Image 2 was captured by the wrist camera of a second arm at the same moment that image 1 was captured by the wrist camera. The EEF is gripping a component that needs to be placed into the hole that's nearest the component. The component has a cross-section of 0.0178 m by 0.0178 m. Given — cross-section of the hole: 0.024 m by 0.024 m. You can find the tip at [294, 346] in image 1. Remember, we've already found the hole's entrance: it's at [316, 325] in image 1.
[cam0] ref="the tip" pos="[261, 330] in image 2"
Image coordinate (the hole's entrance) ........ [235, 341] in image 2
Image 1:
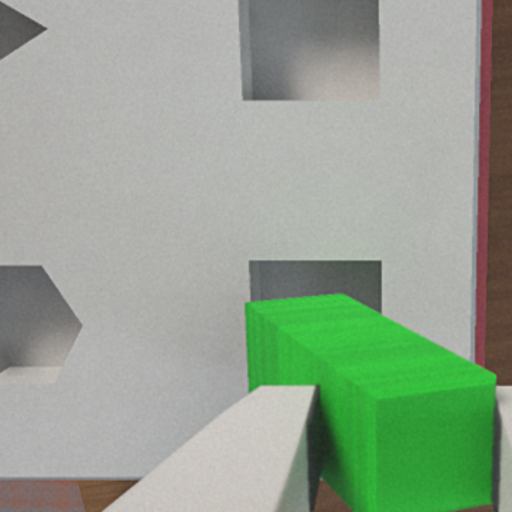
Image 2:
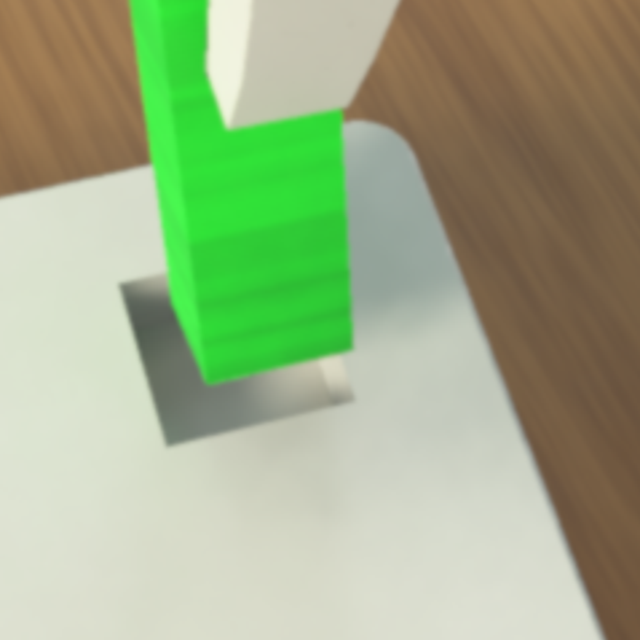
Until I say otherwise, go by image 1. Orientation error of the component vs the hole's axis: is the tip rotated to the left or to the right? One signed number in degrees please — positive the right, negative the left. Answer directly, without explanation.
-24

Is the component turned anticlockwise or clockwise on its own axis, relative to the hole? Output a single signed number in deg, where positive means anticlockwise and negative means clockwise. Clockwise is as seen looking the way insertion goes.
0

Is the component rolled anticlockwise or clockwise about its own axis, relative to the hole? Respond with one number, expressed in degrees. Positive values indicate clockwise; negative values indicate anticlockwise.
0

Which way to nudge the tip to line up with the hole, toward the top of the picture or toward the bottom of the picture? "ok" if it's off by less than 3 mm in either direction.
ok

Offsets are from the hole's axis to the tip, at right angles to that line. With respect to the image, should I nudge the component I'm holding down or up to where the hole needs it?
up
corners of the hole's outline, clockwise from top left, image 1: [248, 260], [381, 260], [382, 387], [254, 387]
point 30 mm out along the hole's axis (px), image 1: [300, 369]
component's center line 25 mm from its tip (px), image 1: [345, 384]
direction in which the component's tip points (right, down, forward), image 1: [-0.41, -0.26, 0.88]
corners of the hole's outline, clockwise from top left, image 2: [117, 283], [299, 241], [355, 401], [166, 447]
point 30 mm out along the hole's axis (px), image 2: [237, 197]
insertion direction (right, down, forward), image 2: [-0.03, 0.41, 0.91]
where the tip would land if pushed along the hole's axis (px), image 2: [259, 360]
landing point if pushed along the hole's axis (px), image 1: [298, 336]
